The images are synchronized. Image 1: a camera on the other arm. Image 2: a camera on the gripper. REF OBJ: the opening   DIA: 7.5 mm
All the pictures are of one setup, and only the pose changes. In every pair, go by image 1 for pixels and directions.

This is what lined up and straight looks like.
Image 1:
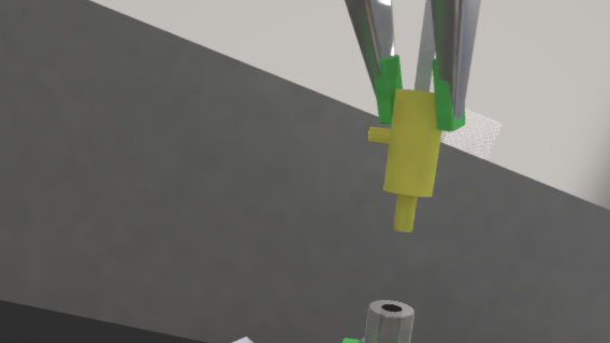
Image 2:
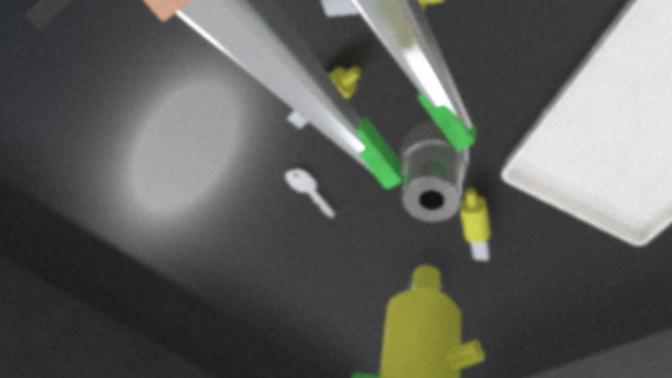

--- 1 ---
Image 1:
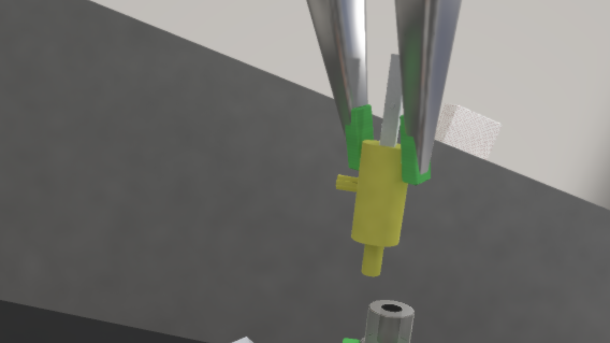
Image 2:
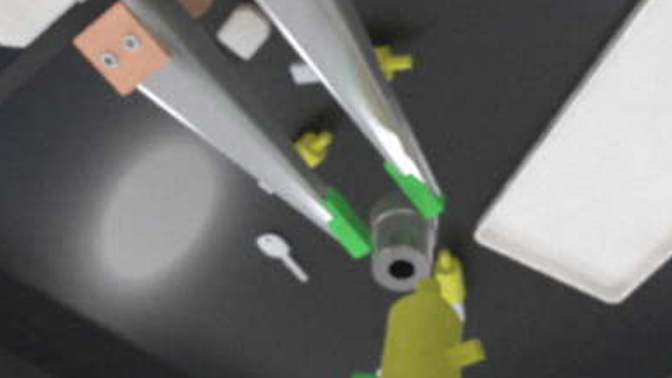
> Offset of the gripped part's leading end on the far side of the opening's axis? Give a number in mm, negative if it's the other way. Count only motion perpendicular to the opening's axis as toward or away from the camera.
0.2
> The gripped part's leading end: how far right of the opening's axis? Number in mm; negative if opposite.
-8.9
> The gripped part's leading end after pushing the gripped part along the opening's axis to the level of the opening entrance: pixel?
(366,304)

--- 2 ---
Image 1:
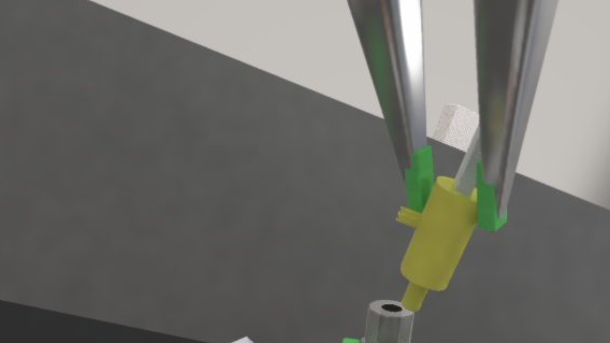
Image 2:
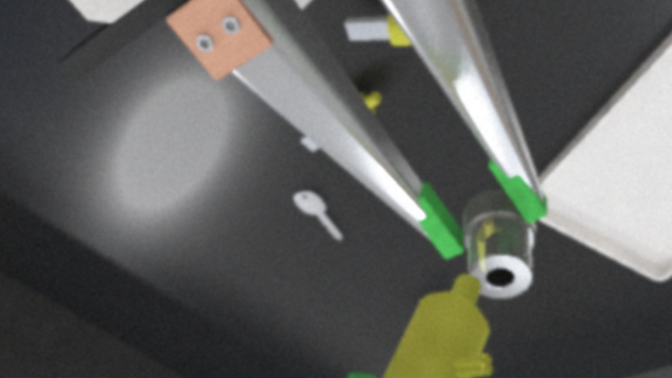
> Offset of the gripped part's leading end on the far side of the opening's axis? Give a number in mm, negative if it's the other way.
-5.1
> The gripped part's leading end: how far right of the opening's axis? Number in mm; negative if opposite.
6.2
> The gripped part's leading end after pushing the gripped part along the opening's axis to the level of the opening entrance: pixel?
(408,315)

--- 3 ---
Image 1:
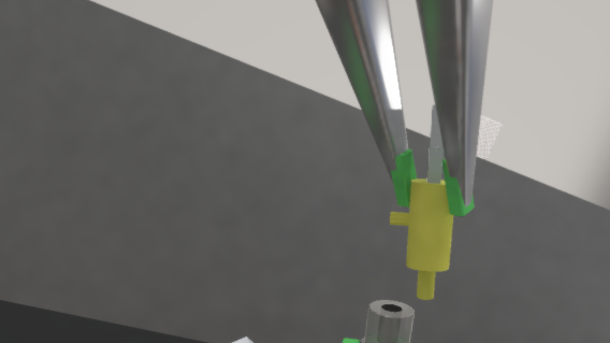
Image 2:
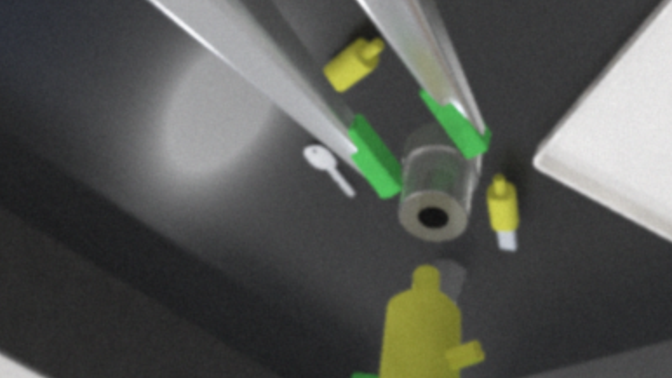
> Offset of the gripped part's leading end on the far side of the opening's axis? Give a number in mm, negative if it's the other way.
16.2
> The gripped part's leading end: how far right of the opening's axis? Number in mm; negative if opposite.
11.5
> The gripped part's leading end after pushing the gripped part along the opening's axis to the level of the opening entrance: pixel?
(424,298)

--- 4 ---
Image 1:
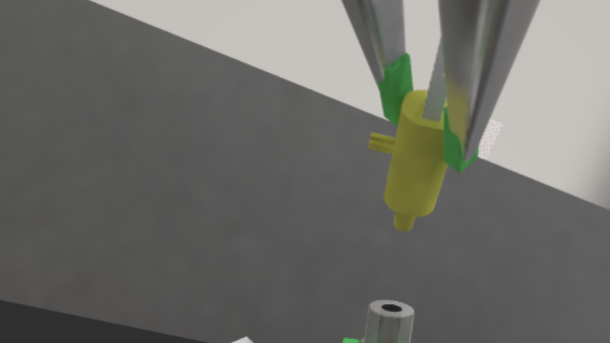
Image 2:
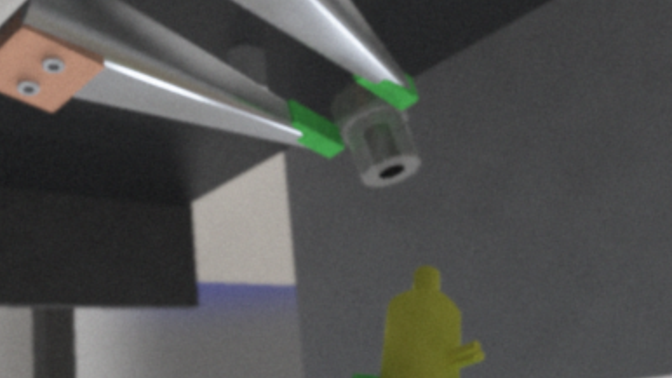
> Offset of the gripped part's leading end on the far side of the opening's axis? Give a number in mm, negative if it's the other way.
-2.6
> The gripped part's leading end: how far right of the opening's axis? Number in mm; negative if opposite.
-0.1
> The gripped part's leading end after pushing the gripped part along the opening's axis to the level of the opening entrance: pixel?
(390,310)
